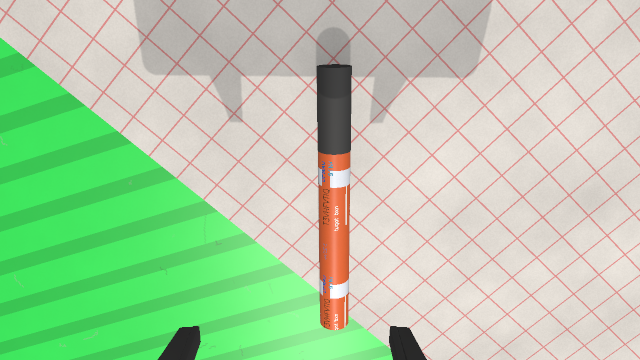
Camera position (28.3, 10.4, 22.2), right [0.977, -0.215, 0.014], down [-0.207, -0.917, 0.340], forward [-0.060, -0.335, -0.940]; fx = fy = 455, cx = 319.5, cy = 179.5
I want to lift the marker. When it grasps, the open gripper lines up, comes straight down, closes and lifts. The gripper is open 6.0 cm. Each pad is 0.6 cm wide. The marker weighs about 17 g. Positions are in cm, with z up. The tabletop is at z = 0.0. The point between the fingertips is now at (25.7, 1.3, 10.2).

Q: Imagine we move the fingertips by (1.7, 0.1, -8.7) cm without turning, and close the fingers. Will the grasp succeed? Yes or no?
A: No

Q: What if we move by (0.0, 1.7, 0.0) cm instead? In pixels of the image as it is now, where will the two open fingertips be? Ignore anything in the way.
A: (182, 289) and (379, 289)

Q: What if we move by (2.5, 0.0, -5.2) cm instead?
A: (285, 241) and (428, 242)

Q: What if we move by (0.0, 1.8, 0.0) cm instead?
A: (182, 284) and (379, 285)

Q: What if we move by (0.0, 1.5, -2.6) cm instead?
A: (204, 251) and (370, 251)

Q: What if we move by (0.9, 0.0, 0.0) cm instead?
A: (227, 328) and (416, 328)

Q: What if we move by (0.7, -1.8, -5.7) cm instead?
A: (257, 279) and (391, 279)

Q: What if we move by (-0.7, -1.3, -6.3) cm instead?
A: (226, 267) and (357, 268)
